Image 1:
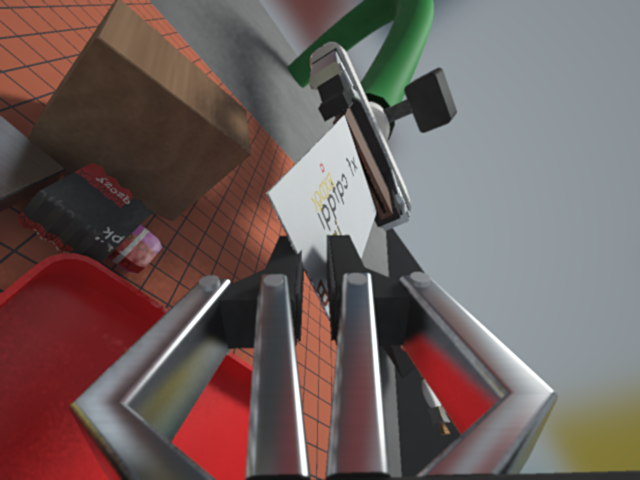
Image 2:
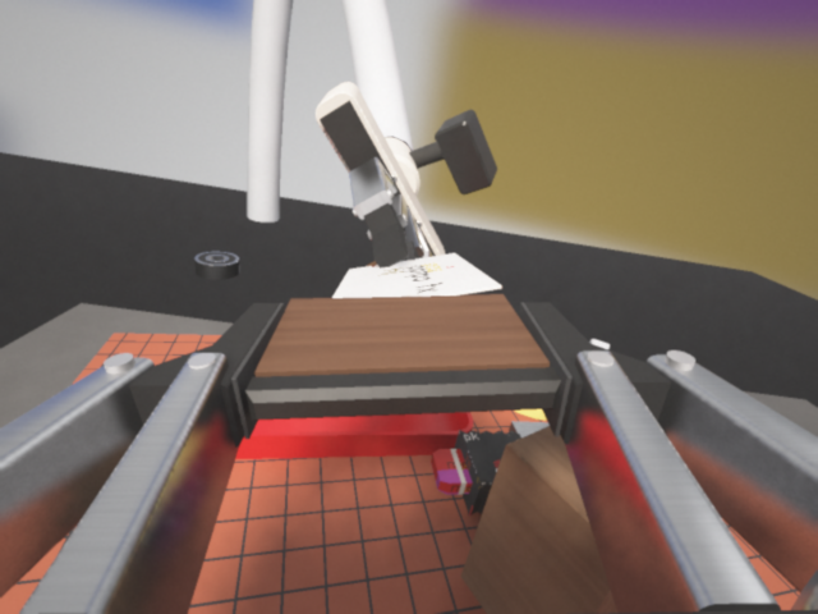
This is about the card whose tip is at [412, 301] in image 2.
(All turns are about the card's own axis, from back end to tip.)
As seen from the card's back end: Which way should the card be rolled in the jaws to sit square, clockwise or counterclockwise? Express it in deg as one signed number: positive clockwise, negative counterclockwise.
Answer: 22

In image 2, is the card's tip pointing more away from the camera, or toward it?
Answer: toward
